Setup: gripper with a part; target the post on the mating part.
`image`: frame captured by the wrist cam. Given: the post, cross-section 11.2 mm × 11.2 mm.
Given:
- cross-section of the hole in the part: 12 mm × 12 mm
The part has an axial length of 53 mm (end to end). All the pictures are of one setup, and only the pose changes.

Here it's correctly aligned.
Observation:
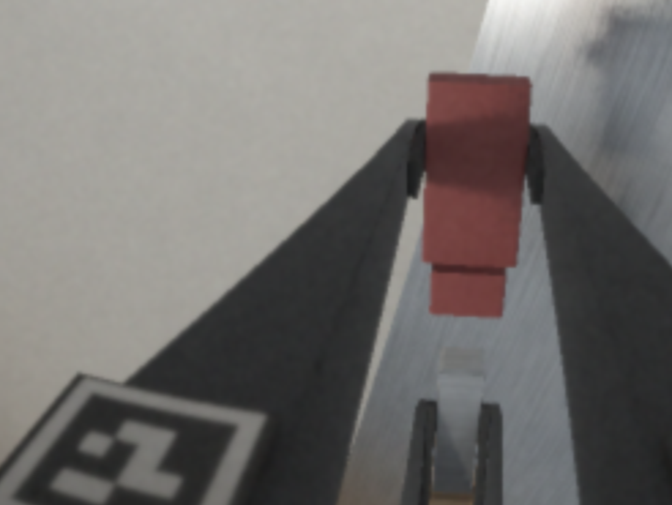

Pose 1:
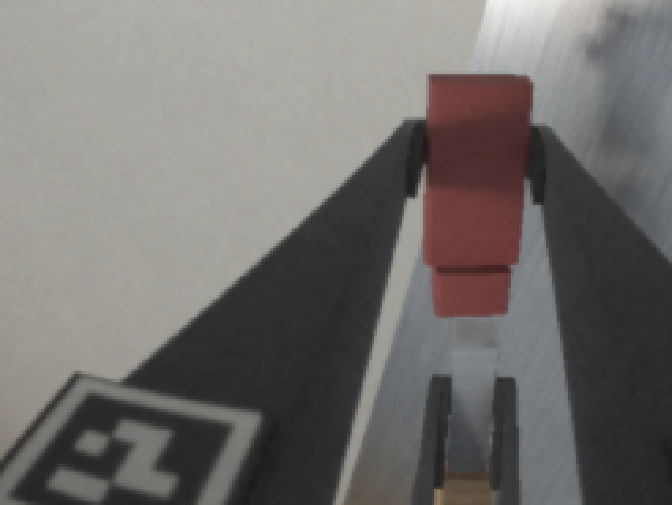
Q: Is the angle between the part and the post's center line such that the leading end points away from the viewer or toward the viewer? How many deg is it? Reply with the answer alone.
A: 0 degrees
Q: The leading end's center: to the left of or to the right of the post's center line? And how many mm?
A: 2.5 mm left
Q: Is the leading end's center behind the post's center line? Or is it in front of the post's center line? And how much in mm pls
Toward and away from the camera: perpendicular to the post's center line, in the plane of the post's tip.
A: 1.2 mm in front
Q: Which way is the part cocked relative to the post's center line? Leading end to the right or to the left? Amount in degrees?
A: 1 degree left
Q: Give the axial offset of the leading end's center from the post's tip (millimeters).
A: 10.1

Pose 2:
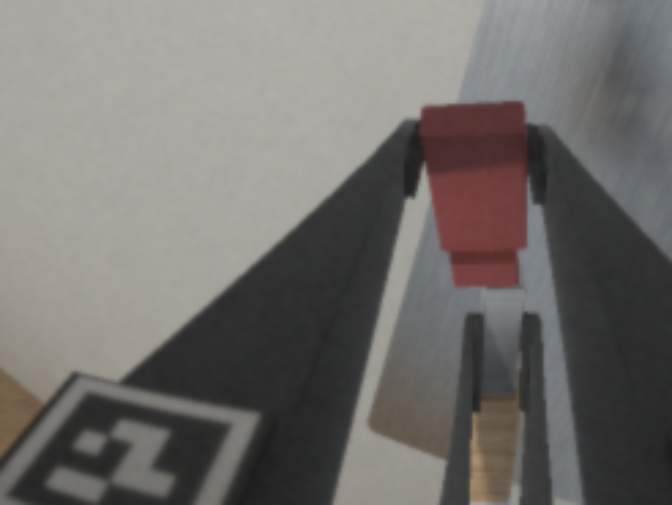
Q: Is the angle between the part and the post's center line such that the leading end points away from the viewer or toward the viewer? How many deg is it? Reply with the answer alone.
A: 20 degrees away
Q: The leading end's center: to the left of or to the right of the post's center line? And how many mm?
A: 5.1 mm left
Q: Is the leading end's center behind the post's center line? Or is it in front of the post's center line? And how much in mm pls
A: 6.3 mm in front
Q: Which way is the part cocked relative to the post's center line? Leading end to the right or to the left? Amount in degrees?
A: 4 degrees right
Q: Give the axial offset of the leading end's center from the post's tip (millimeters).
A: 9.5

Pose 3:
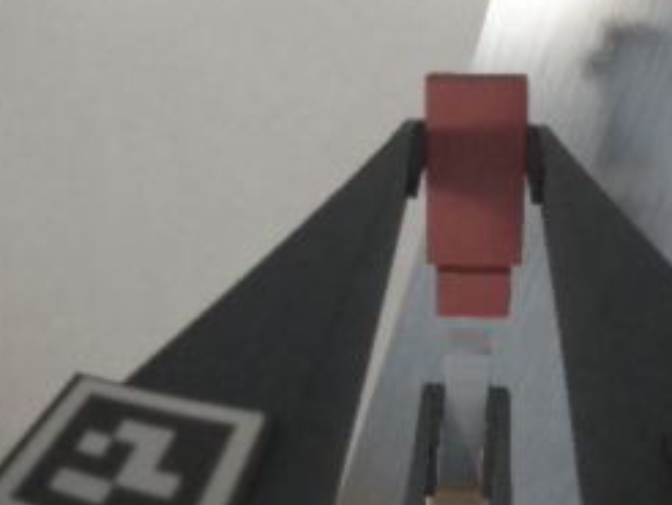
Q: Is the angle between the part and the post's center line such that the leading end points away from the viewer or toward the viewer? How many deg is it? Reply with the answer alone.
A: 2 degrees away
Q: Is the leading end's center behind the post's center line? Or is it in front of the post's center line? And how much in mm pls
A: 1.7 mm in front
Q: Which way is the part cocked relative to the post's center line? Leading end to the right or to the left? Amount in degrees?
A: 2 degrees right
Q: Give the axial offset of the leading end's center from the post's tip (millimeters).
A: 12.0

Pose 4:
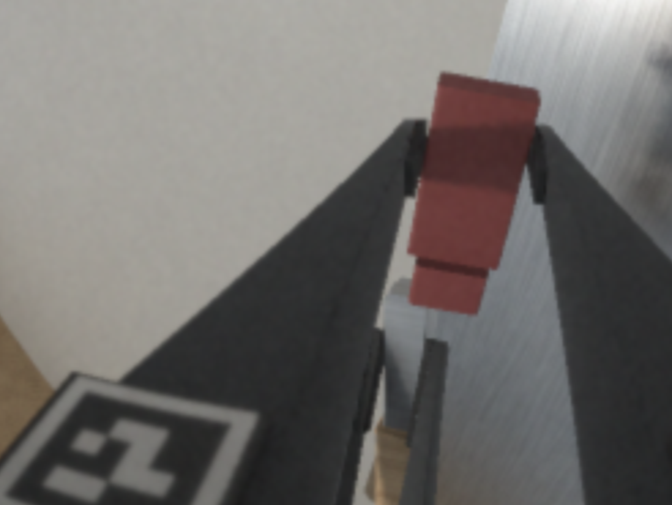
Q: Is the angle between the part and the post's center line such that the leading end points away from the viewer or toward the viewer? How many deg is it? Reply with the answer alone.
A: 7 degrees away
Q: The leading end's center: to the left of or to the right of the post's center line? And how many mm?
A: 8.2 mm right
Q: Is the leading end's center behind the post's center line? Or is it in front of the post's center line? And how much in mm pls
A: 7.9 mm in front
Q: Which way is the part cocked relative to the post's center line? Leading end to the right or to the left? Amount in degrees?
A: 8 degrees left
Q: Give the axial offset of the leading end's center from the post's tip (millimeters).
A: 4.7

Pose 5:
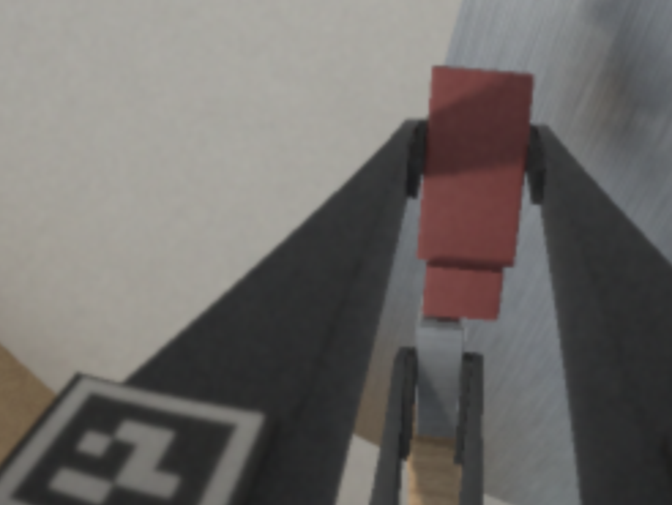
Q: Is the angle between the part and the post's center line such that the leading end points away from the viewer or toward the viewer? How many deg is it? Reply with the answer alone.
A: 19 degrees toward
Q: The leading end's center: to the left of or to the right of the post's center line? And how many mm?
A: 4.1 mm right
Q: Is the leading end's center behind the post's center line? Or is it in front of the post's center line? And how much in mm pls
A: 3.8 mm in front
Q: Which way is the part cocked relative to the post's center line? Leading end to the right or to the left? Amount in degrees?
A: 3 degrees left
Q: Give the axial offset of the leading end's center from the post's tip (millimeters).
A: 5.6

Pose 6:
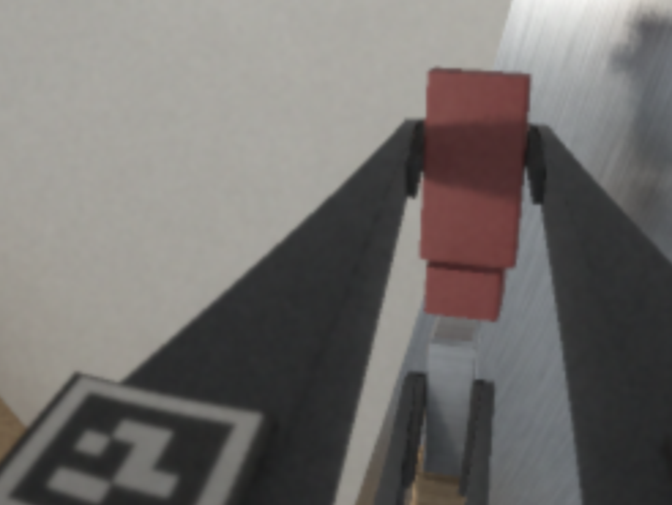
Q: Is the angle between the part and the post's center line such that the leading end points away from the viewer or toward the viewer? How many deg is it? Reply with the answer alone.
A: 6 degrees toward
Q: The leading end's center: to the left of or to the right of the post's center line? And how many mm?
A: 1.9 mm right
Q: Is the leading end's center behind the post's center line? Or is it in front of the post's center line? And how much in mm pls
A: 0.7 mm in front
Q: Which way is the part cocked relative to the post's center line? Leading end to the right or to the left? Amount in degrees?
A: 0 degrees
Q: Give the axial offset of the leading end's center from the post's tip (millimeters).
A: 8.1

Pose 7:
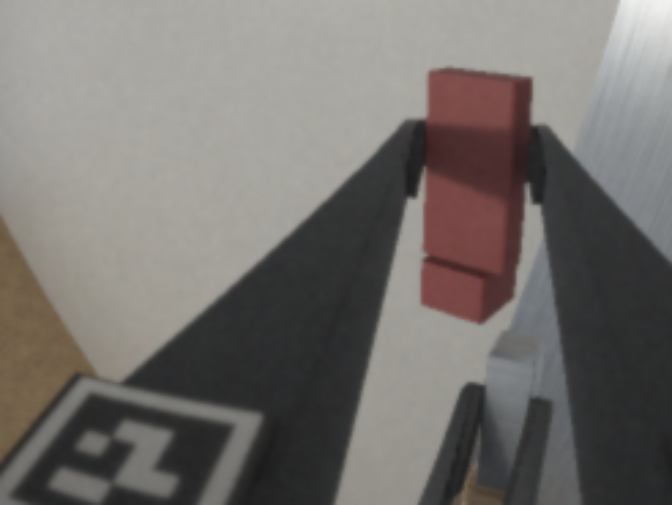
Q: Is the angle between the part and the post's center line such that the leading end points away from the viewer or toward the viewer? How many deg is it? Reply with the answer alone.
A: 3 degrees toward
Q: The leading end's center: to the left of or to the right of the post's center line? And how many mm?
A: 12.3 mm left
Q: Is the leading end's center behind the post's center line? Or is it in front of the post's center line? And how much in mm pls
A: 3.1 mm behind
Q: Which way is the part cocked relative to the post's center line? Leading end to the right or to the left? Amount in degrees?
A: 0 degrees
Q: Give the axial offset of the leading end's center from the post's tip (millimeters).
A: 8.7
